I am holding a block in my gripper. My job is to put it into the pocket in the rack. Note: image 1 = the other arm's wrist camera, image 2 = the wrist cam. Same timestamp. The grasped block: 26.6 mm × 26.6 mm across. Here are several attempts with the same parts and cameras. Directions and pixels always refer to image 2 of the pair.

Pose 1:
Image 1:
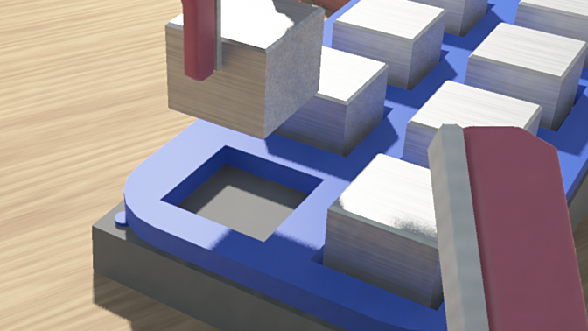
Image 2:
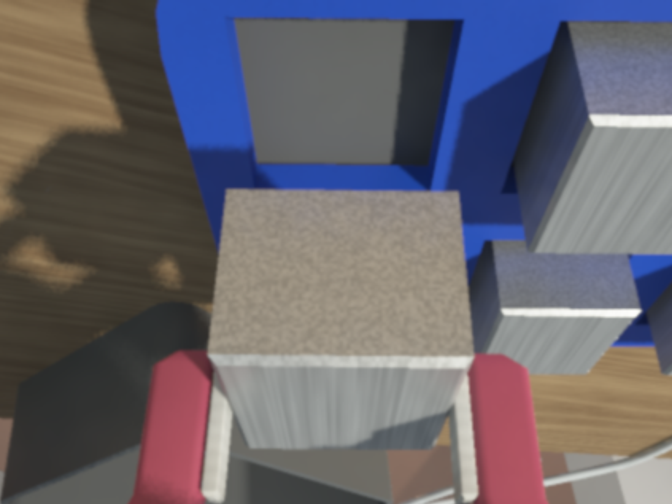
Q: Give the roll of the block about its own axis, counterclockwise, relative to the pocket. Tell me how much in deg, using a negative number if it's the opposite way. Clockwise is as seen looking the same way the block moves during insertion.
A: 0

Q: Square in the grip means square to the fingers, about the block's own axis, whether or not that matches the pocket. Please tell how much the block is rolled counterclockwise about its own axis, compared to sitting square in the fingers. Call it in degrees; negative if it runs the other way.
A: 0

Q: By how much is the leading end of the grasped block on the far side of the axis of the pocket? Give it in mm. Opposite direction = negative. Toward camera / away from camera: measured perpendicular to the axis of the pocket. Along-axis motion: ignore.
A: 0.0
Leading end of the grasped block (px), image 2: (341, 257)

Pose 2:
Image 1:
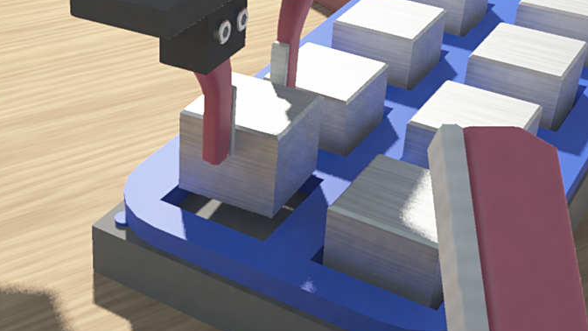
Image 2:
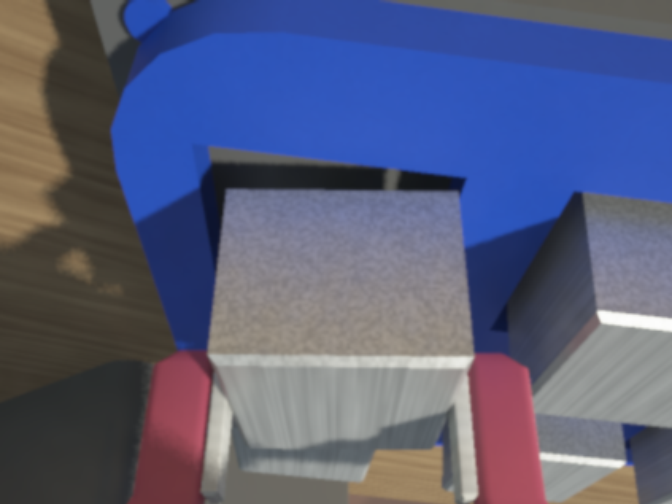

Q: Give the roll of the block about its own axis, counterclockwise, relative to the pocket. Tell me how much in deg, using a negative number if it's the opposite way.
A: 5

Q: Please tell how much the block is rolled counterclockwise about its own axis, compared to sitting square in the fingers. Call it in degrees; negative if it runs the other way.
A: 0
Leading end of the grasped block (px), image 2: (341, 257)

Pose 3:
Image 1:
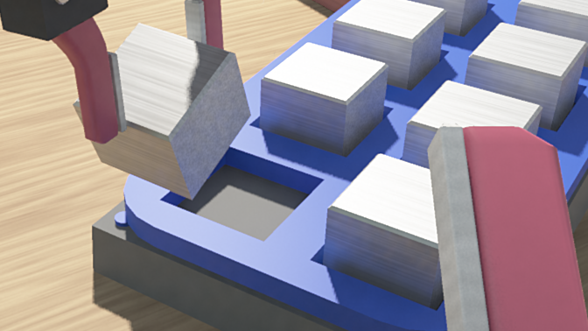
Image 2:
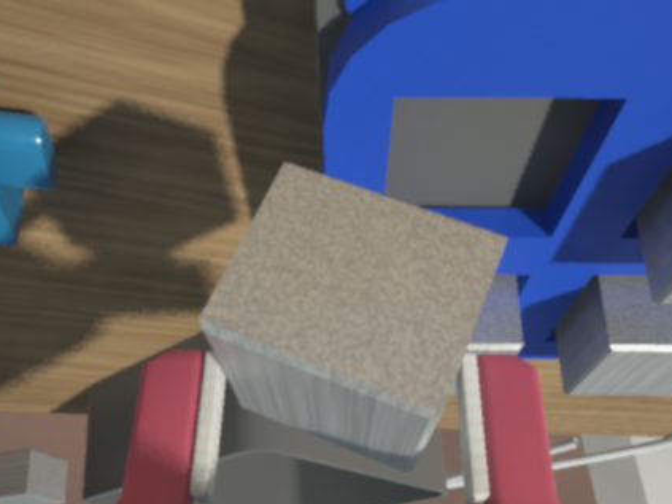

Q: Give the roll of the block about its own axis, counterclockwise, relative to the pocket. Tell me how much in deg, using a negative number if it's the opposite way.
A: 0

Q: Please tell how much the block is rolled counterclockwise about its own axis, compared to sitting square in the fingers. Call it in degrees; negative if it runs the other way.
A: 0

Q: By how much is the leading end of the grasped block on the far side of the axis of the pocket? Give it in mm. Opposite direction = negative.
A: -11.8
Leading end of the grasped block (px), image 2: (387, 258)

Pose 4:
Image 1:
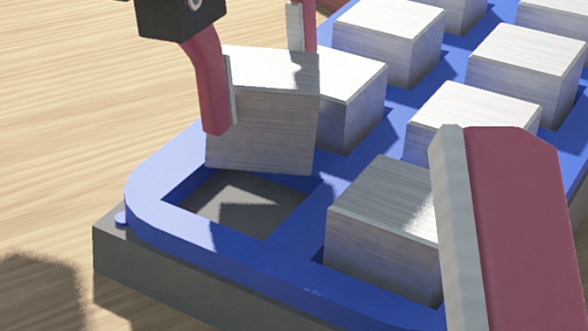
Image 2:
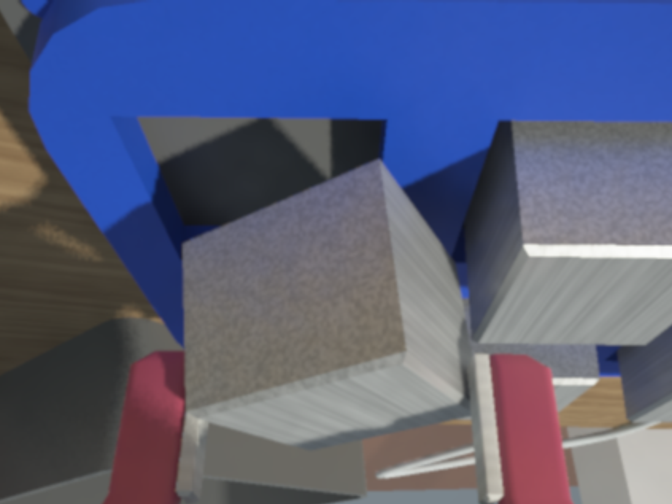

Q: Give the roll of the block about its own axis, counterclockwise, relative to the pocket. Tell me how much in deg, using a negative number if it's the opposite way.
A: 28

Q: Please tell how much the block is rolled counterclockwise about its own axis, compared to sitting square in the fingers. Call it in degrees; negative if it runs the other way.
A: 28

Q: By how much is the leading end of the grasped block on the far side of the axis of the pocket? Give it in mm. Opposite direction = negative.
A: -1.3
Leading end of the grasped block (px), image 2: (328, 249)

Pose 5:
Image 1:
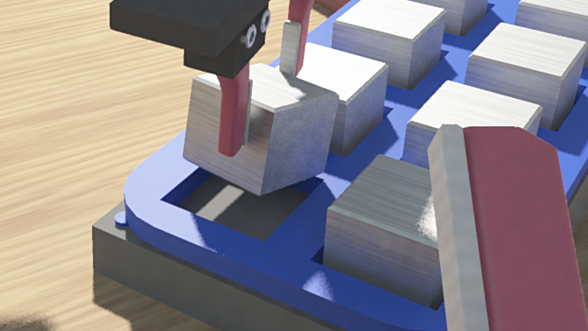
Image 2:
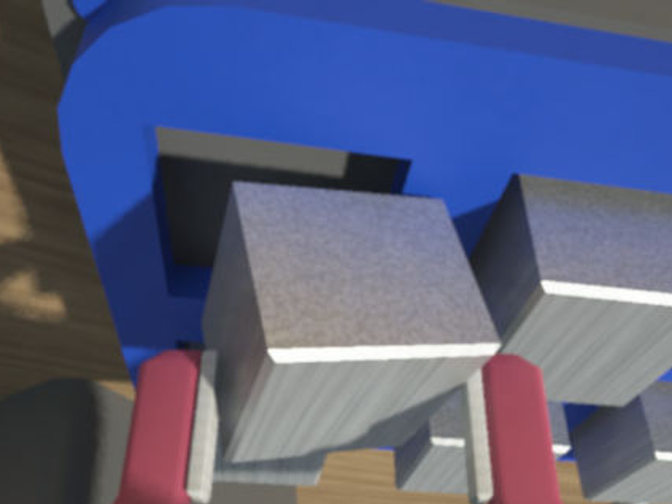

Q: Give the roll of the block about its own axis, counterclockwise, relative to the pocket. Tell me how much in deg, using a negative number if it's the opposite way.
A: -10

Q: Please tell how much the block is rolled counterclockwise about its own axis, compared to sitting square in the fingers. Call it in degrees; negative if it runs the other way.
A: -19
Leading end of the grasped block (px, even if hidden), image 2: (312, 260)

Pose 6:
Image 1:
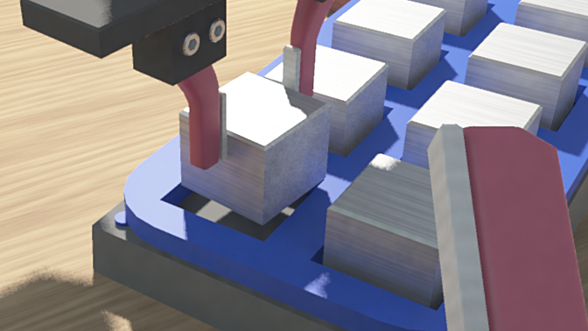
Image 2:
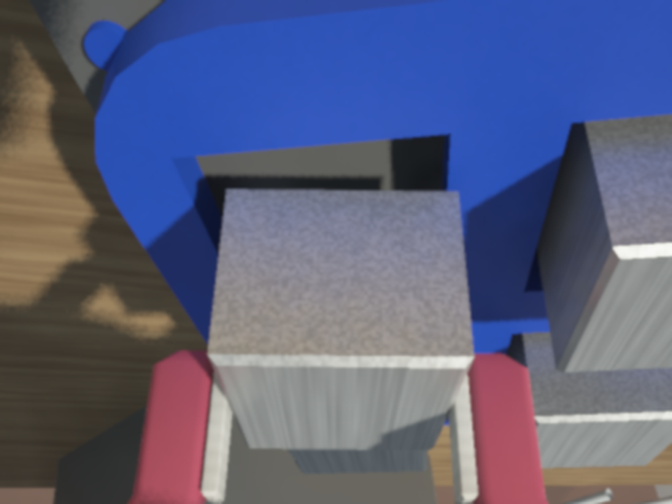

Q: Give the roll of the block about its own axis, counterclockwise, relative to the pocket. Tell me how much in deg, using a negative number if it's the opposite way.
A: -7

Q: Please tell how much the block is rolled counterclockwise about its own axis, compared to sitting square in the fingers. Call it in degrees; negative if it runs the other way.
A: 0

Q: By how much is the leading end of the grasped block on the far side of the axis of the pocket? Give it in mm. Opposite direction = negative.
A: 1.8
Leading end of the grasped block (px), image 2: (341, 257)
